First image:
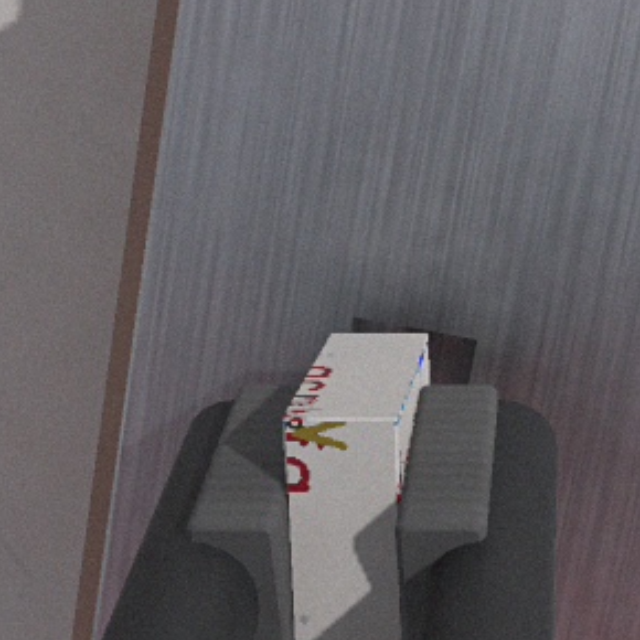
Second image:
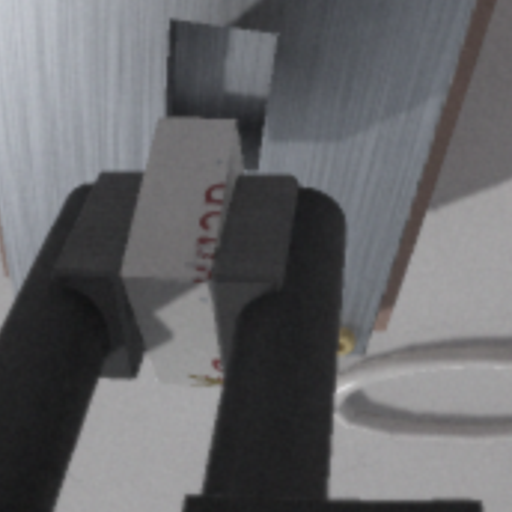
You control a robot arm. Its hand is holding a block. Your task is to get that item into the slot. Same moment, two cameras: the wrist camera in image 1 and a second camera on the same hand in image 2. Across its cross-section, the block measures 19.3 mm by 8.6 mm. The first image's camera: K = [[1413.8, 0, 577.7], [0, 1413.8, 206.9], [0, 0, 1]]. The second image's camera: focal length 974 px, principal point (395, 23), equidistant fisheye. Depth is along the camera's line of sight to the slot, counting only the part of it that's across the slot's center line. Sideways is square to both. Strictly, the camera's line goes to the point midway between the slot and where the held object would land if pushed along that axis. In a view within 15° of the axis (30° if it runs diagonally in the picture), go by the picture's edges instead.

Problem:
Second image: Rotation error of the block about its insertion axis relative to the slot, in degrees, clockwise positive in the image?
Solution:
-11

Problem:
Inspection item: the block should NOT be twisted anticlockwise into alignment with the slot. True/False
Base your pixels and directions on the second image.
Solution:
True

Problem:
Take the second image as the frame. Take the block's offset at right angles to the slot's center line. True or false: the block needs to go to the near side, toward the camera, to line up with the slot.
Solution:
True

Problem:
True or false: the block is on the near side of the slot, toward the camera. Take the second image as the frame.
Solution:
False
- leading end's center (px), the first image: (383, 433)
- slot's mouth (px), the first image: (395, 438)
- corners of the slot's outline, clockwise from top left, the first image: (352, 316), (477, 339), (436, 556), (315, 534)
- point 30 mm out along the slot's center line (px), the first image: (344, 577)
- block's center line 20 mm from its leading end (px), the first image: (348, 528)
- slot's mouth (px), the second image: (216, 100)
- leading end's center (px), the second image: (208, 177)
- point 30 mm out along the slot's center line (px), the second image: (177, 312)
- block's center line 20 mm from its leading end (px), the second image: (183, 322)
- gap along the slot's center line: 0.89 cm
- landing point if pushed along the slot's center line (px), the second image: (218, 123)
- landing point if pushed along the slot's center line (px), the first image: (396, 401)

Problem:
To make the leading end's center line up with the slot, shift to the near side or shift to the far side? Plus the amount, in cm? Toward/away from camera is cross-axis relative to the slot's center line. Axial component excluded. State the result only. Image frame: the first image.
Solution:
far side, 0.36 cm

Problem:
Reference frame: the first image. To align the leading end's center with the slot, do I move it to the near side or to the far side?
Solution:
far side

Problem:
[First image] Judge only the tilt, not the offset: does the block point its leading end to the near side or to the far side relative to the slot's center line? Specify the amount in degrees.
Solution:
near side, 1°
